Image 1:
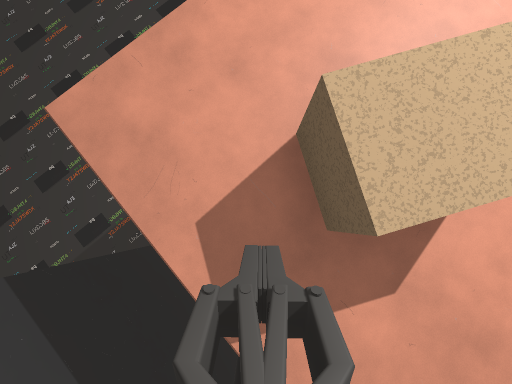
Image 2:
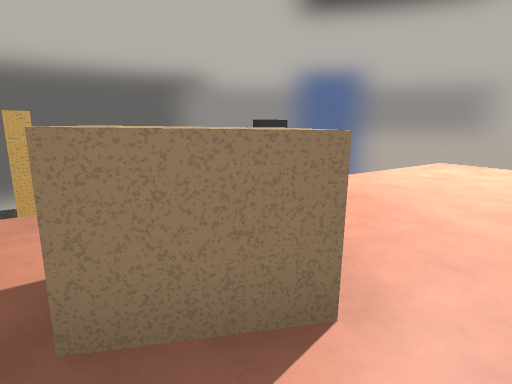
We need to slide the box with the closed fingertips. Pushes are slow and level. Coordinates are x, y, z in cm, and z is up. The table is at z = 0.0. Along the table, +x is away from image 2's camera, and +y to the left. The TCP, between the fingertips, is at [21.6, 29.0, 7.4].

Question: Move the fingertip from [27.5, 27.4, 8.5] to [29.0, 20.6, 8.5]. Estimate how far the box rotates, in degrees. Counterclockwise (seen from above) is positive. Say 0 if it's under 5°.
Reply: -6
